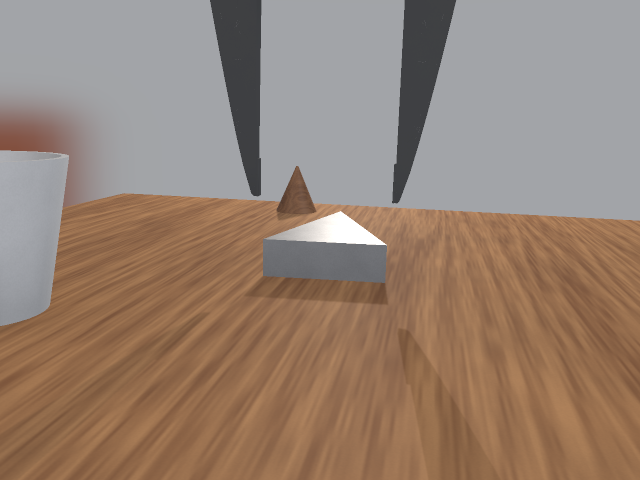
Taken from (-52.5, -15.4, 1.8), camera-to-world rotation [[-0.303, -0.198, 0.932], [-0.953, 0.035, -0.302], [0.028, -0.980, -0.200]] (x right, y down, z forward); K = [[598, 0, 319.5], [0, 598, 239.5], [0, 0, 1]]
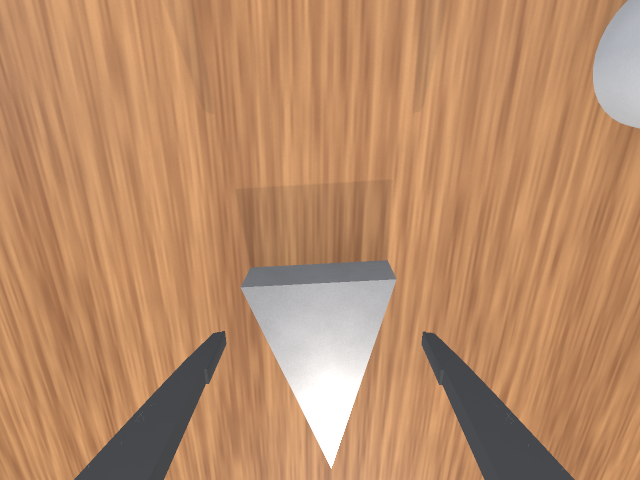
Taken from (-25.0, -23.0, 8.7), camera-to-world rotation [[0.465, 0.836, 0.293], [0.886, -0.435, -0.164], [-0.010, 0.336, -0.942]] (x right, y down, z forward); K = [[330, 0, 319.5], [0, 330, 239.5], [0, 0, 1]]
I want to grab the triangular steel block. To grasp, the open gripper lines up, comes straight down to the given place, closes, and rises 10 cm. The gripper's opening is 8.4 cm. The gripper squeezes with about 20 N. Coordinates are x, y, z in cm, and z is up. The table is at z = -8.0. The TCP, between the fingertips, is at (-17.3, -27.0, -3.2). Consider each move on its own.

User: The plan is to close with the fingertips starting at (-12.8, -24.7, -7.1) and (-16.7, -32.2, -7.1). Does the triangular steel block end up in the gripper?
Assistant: Yes

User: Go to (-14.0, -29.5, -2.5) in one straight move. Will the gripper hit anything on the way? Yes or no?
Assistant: No

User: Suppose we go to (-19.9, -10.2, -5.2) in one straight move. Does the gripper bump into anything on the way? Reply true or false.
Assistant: true

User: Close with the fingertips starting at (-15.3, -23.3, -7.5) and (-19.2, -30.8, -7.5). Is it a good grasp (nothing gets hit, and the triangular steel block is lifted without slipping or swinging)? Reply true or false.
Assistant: false

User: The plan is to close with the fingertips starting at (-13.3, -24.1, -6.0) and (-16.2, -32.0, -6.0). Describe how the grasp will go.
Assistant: It's held firmly, and lifts cleanly.

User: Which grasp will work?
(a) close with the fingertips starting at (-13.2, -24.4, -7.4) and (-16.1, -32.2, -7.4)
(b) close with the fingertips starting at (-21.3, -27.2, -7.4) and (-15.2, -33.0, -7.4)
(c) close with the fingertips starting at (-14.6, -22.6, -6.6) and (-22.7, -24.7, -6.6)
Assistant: (a)
